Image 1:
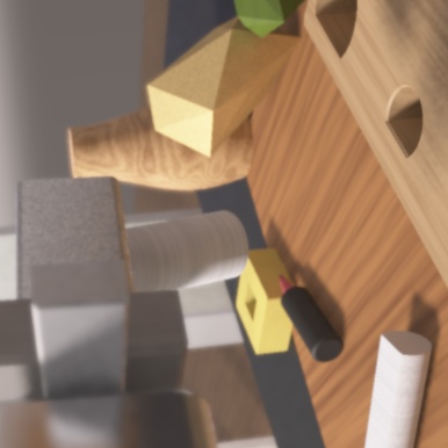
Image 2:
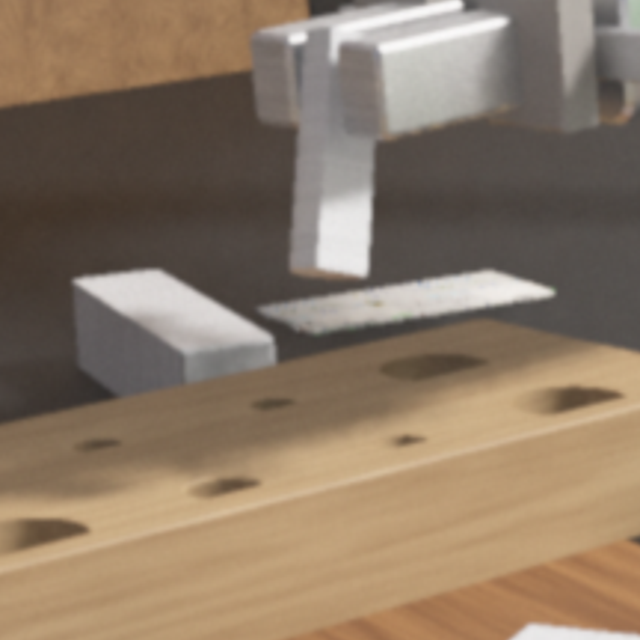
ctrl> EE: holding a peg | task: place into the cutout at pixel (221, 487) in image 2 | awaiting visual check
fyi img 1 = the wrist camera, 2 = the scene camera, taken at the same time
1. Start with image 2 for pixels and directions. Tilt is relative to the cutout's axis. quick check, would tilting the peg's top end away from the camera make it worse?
yes

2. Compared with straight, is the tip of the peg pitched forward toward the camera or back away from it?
The tip is pitched forward toward the camera.

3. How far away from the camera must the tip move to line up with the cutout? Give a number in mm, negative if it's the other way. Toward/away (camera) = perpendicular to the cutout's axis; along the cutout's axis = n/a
2.5

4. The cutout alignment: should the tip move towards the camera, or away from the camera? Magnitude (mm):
away, 2.5 mm

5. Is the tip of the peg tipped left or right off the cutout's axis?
left

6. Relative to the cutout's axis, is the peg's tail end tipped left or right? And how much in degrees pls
right, 7°

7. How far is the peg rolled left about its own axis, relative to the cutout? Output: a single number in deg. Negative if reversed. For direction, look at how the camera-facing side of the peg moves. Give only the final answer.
-2

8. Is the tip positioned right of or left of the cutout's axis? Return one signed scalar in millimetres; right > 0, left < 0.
23.5

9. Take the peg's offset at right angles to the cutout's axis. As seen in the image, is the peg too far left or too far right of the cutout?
Too far right
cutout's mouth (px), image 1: (402, 122)
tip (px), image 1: (227, 244)
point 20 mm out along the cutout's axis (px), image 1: (318, 129)
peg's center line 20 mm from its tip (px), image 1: (150, 260)
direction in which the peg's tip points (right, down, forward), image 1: [0.88, -0.21, 0.43]
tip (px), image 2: (328, 272)
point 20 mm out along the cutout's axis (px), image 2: (216, 390)
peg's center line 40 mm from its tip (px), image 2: (340, 72)
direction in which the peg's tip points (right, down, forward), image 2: [-0.06, 0.99, -0.09]
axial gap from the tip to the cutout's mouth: 43.1 mm
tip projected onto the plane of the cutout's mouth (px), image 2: (338, 483)
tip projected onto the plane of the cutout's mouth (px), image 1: (408, 226)
